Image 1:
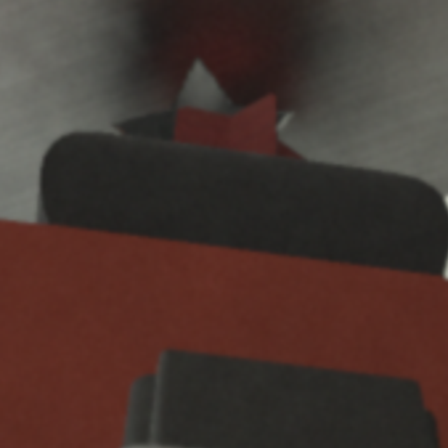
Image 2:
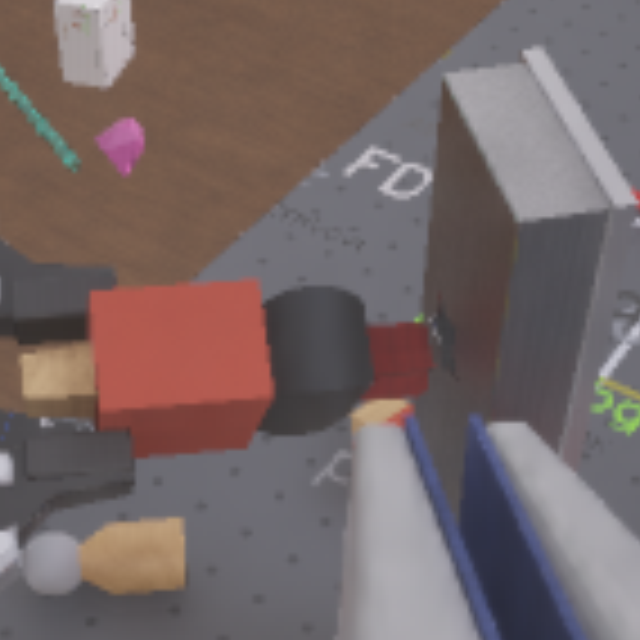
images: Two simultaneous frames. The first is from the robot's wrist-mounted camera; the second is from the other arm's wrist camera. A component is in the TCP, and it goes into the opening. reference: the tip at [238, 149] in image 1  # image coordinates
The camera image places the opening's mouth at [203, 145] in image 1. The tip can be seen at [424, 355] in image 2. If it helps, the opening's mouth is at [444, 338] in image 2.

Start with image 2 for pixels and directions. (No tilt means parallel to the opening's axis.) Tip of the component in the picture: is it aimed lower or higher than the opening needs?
lower
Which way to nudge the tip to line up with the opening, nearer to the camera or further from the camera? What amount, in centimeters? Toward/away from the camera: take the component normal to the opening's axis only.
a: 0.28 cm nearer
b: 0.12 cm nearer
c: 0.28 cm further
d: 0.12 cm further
a
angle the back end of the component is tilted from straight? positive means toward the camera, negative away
+2°
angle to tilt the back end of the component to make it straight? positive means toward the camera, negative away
-2°
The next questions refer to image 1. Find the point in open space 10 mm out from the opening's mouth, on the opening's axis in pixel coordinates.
[205, 187]
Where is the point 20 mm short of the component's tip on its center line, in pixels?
[234, 249]
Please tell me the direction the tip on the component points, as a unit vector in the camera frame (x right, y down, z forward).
[0.00, -0.55, 0.83]
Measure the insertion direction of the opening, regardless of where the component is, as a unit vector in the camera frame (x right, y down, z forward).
[-0.06, -0.51, 0.86]
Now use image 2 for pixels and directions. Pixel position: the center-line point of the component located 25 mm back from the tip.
[312, 364]
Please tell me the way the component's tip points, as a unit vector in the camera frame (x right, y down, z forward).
[0.99, -0.08, 0.14]
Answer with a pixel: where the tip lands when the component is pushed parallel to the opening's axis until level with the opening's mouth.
[443, 352]
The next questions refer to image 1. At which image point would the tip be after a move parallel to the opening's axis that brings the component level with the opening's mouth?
[236, 132]
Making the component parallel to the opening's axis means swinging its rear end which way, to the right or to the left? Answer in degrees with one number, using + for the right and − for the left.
4
